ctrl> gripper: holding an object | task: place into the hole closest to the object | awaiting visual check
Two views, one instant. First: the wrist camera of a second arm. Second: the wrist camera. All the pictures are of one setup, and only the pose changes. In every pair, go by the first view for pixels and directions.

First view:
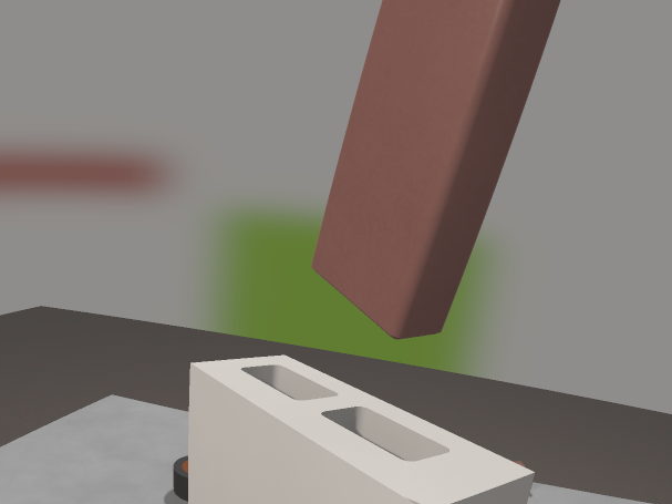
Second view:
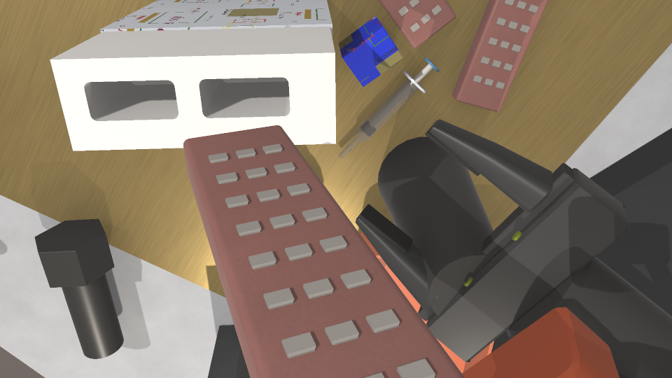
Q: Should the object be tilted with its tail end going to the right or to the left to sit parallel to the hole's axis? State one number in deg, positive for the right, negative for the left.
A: -10
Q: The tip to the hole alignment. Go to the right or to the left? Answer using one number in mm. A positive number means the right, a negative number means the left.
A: 6
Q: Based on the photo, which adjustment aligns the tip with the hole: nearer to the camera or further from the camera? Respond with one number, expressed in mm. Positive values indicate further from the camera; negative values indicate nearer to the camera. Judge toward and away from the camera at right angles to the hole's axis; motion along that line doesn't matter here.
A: 5
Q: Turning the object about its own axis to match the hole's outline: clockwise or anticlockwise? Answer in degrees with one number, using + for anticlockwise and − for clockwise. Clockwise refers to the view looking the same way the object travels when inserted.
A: 0
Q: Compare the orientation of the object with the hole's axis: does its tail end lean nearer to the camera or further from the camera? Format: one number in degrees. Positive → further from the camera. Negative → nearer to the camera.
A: -17
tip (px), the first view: [372, 299]

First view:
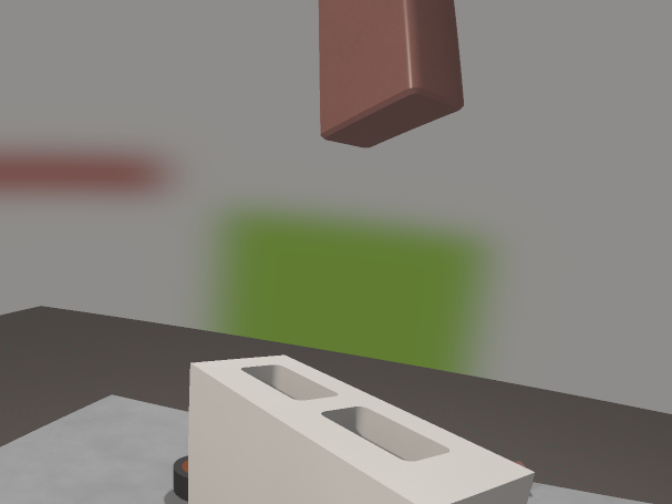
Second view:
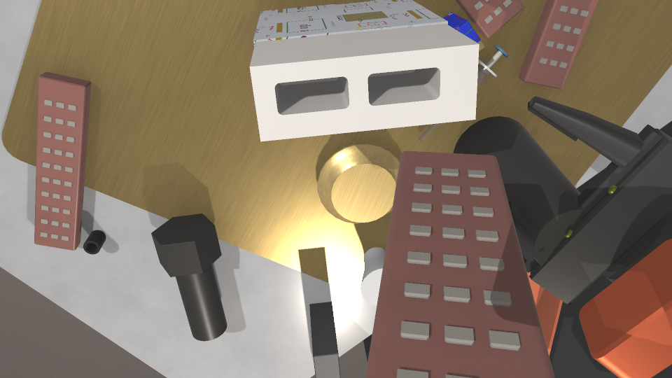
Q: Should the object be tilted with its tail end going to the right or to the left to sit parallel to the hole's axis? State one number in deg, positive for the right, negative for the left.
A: 9
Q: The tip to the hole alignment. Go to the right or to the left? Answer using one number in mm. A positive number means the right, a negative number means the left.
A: 7
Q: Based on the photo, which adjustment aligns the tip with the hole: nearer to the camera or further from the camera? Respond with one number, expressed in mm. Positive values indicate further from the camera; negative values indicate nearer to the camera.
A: 7
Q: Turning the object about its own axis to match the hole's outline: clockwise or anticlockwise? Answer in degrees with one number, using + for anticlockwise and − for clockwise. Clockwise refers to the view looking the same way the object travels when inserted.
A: 4
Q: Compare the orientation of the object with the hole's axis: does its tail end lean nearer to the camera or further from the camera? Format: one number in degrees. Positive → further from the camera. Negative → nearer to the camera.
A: 12
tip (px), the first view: [388, 123]

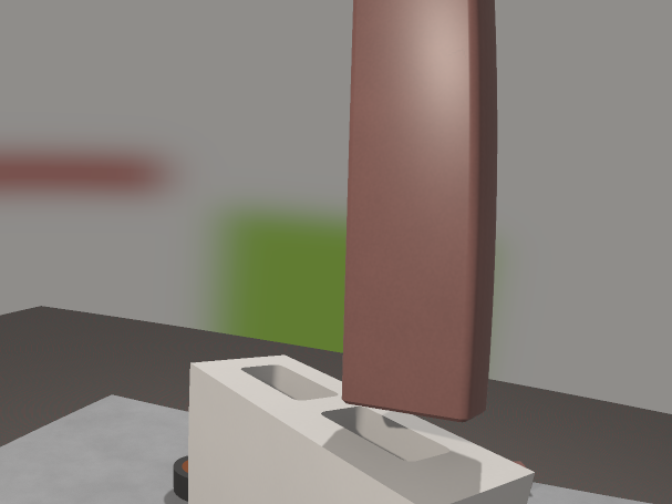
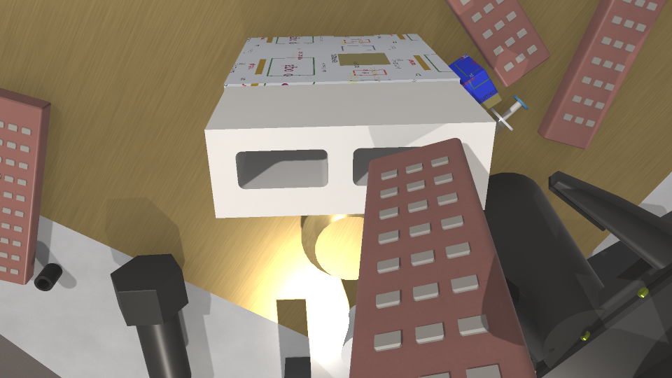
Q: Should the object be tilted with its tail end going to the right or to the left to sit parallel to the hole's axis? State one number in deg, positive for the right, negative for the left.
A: 6
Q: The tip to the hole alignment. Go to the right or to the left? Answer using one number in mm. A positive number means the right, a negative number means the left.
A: -6
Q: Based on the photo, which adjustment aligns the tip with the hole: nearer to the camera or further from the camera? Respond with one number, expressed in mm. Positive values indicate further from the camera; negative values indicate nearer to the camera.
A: 2
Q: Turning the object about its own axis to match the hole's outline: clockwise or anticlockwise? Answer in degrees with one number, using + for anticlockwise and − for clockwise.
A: -18
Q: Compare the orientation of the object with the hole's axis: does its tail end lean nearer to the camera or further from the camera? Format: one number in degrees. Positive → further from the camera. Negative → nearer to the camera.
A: 6
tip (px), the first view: [412, 407]

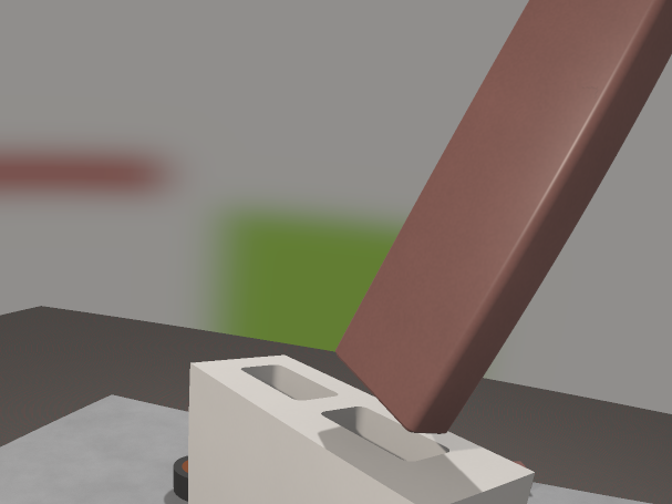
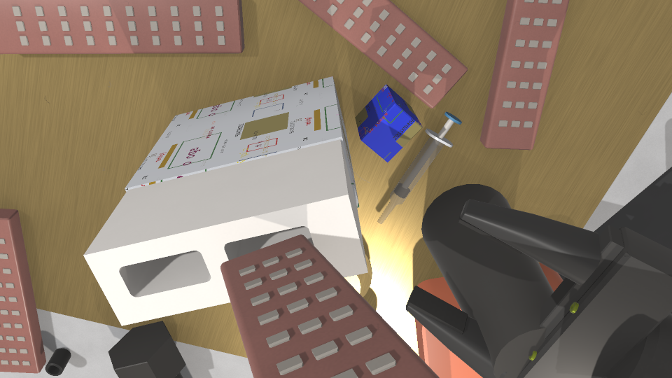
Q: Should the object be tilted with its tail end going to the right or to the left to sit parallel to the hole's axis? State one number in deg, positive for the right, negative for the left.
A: -21
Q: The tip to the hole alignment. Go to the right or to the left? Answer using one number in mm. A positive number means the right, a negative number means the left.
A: 0
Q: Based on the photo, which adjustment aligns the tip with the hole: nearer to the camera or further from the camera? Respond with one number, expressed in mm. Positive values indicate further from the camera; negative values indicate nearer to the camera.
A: 0
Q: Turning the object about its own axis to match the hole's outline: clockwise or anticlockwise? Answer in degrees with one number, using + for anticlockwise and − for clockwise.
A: 0
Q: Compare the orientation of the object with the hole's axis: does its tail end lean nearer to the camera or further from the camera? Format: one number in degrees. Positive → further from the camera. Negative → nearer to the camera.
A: -5
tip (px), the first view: [387, 392]

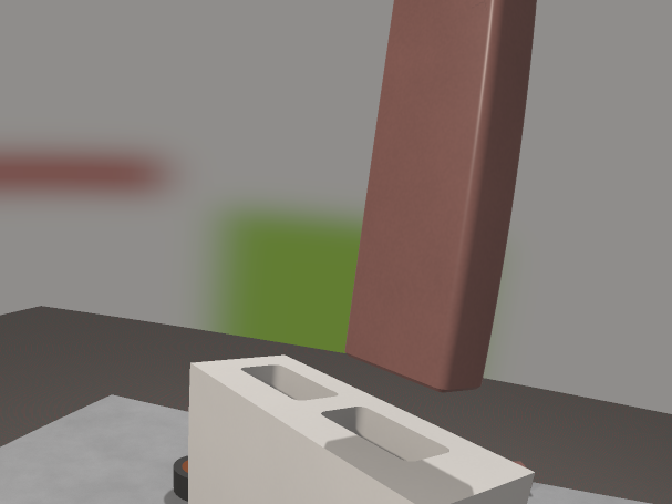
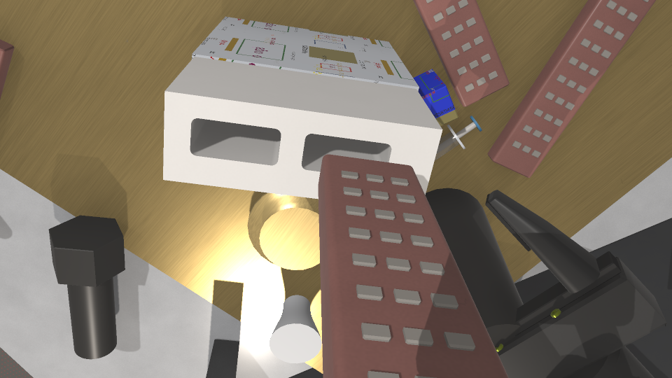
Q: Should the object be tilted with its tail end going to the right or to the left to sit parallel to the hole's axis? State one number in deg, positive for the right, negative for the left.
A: -1
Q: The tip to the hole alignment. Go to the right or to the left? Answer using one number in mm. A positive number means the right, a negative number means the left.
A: -4
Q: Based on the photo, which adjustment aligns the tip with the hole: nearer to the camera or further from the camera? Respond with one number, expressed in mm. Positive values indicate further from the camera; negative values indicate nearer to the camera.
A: 4
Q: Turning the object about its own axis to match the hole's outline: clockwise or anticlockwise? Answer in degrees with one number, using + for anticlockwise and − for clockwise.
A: 0
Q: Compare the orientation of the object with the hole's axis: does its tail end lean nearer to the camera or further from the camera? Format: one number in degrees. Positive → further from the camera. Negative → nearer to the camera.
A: 2
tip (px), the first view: [409, 371]
